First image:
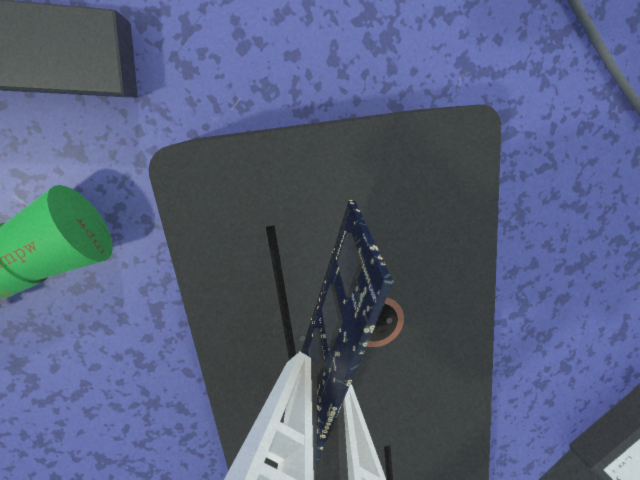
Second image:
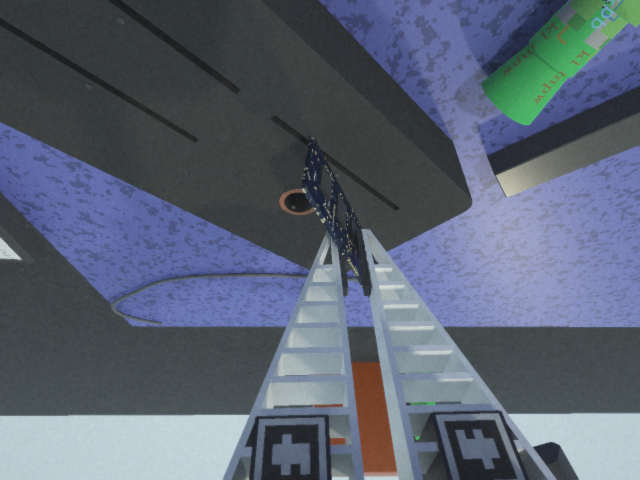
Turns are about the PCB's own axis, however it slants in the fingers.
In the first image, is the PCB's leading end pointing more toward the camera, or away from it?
away

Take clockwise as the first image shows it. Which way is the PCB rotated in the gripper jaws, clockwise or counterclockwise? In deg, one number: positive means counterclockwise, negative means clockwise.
27

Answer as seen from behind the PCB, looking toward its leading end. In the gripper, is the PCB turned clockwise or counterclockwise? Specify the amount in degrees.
27 degrees counterclockwise
